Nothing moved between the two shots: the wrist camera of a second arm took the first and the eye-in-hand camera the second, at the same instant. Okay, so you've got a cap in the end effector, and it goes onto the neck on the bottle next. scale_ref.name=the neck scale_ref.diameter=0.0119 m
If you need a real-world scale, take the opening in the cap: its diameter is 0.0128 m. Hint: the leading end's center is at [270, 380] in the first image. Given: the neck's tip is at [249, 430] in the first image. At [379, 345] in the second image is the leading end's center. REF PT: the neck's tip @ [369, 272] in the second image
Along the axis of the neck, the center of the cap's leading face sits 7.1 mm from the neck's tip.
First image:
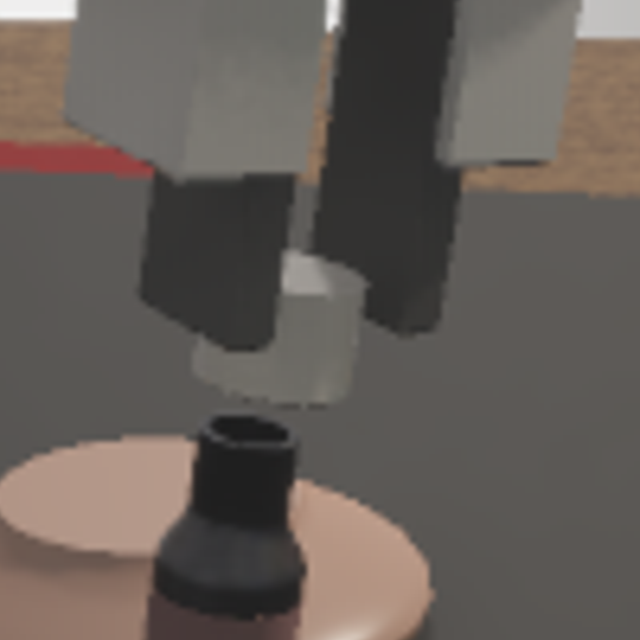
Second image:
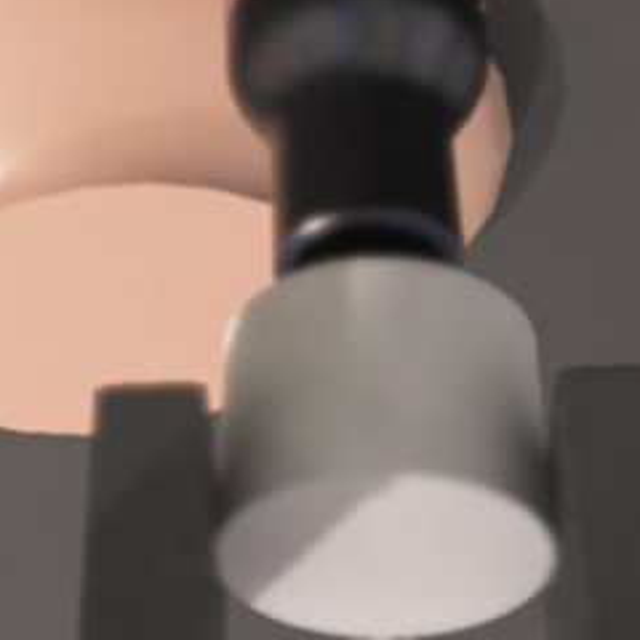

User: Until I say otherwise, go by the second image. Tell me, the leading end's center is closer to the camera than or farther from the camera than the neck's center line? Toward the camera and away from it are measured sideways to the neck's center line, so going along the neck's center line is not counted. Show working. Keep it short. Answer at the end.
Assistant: The second image: leading end at [379, 345], neck at [369, 272]
The first image: leading end at [270, 380], neck at [249, 430]
Let g be the gap along the axis, d the offset away from the second image's camera, and s the offset to the right in the second image
s ≈ 0.3 mm
In the second image it looks 4.2 mm out along the axis: 0.82 g + 0.57 d = 4.2
In the first image it looks 1.6 mm across the axis (right is positive): -0.64 d - 0.77 s = 1.6
Solving: g = 7.1 mm, d = -2.9 mm
Answer: Closer
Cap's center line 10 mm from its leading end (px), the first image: [284, 296]
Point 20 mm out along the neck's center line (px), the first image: [272, 264]
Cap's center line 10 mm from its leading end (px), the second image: [382, 508]
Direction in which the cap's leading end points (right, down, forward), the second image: [0.02, -0.68, 0.73]
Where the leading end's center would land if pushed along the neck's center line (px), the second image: [373, 243]
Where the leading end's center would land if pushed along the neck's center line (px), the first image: [262, 439]
